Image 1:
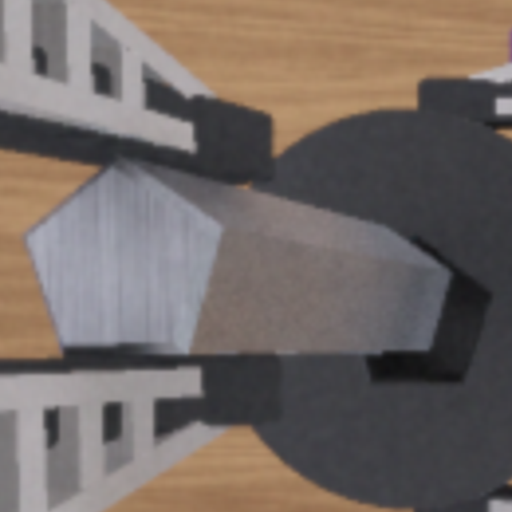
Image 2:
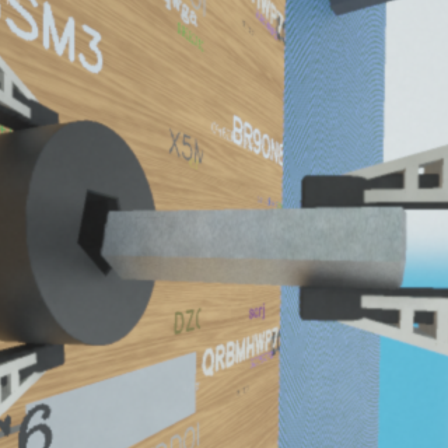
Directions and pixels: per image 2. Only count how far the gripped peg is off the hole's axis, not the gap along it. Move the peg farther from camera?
No
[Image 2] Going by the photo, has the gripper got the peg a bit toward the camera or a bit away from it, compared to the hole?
A bit away from the camera, 2.4 mm.
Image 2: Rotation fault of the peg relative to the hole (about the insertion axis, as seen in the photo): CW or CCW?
CCW
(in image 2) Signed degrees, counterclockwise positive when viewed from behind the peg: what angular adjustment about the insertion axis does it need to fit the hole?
-3
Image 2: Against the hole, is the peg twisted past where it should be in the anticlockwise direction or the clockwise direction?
anticlockwise
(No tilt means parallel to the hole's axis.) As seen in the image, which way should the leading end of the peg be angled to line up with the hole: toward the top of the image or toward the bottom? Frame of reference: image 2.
bottom
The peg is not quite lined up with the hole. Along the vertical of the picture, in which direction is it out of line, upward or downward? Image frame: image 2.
Downward
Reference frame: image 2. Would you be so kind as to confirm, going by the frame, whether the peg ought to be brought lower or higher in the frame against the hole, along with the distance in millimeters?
Higher, 2.9 mm
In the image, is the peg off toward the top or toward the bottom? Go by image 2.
Bottom
